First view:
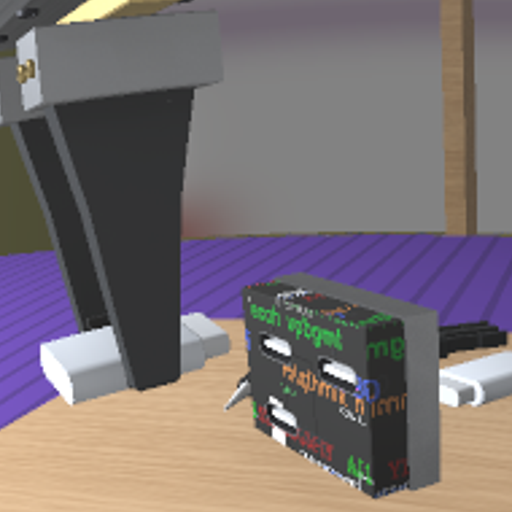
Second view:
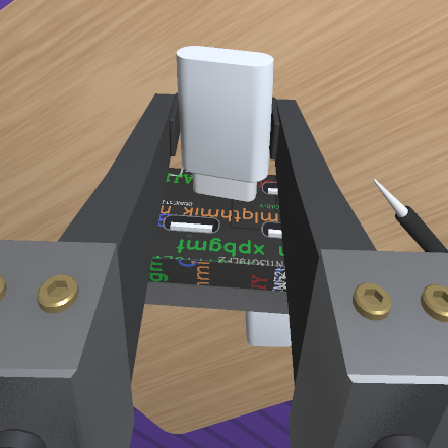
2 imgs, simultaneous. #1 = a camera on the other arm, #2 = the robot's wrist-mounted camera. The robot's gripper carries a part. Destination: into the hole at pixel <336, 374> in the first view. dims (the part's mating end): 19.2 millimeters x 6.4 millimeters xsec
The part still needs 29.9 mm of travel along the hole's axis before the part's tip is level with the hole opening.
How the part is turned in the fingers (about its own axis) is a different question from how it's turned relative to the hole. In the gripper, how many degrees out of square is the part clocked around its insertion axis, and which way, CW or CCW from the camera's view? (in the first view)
14° CW
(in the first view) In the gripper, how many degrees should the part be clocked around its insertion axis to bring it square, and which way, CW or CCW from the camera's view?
14° CCW
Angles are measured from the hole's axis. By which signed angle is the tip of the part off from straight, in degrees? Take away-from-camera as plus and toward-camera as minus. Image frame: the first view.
+2°
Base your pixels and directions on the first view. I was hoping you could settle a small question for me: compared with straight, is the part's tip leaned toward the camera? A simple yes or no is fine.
No
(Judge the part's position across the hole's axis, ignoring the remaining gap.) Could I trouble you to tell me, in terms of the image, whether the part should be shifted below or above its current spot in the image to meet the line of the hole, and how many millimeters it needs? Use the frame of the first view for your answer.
Below, 19.1 mm
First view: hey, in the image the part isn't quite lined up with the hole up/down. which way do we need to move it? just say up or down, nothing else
down
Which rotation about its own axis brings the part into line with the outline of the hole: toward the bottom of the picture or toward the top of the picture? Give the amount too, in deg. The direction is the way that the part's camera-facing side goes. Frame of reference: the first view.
11° up
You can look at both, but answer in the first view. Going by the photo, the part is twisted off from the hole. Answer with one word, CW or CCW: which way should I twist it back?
CCW
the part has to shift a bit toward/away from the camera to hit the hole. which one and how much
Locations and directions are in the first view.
toward, 6.7 mm
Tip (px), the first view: (213,332)
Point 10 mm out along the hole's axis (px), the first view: (305,382)
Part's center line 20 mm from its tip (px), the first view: (144,349)
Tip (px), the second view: (224,191)
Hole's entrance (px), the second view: (191,223)
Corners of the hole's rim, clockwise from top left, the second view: (166,215), (219,218), (217,232), (162,228)
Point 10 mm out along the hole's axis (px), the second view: (191,202)
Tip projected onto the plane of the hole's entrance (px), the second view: (221,261)
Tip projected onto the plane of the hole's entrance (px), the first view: (310,310)
